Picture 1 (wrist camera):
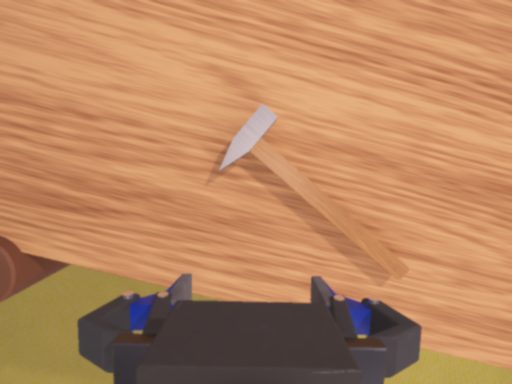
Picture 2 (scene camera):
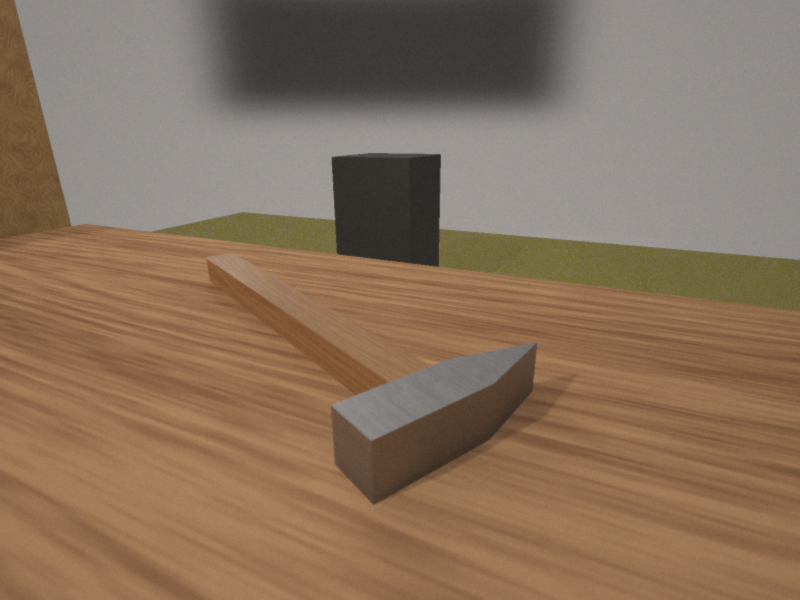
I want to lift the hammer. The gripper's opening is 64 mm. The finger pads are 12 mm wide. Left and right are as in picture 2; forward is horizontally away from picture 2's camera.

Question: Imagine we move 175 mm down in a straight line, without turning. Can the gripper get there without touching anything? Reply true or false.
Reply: true
